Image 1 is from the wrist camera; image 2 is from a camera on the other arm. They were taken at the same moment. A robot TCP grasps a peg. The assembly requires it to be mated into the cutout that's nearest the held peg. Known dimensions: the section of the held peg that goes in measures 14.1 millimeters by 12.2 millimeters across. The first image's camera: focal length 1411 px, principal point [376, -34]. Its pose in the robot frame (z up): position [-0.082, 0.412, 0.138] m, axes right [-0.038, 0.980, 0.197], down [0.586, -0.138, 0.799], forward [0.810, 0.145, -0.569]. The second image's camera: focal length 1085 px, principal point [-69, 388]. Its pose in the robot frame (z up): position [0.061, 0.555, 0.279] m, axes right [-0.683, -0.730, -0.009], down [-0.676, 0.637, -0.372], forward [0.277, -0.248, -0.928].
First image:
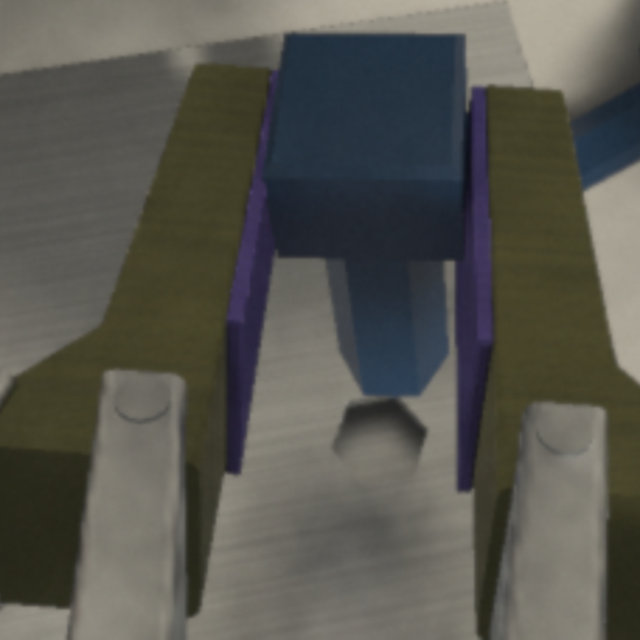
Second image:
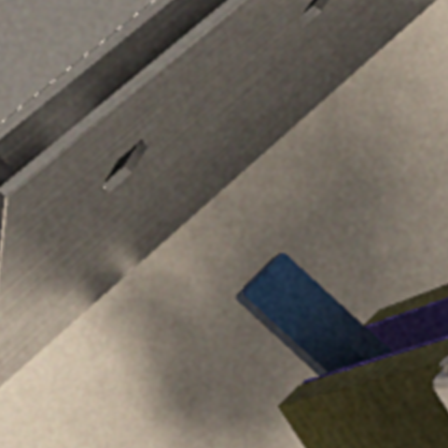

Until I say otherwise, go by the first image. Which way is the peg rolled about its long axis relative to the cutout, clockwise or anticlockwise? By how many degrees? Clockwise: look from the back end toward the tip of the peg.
clockwise, 15°
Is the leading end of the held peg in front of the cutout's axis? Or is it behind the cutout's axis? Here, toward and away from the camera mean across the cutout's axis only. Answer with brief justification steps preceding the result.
The first image: tip at [394, 355], cutout at [379, 438]
The second image: tip at [257, 274], cutout at [125, 166]
Let g be the gap along the axis, d the offset away from the first image's camera, and s the offset to the right in the first image
s ≈ 0.5 mm
In the first image it looks 10.3 mm out along the axis: 0.3 g + 0.95 d = 10.3
In the second image it looks 35.9 mm out along the axis: 0.96 g + 0.18 d - 0.22 s = 35.9
Solving: g = 37.7 mm, d = -1.1 mm
Answer: in front
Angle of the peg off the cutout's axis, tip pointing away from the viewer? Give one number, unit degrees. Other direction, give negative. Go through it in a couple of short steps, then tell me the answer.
Tip at [394, 355]
50 mm back along its center line: [367, 99]
If it were straight, that would be at [418, 172]
The difference has a component of 70.6 px away from the viewer
At about 8.7 px/mm, that's 70.6 / 8.7 = 8.1 mm
Its back end leans asin(8.1 / 50) = 9° that way, so its tip points toward the viewer
Answer: -9
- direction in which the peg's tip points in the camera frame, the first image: [0.06, 0.72, 0.69]
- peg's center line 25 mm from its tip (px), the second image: [346, 356]
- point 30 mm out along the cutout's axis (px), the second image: [228, 253]
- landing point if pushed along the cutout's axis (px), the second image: [125, 163]
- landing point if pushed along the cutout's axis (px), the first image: [382, 446]
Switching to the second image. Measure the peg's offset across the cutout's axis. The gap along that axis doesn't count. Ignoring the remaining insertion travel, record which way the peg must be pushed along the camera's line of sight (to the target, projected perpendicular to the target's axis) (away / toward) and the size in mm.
Away, 1.1 mm
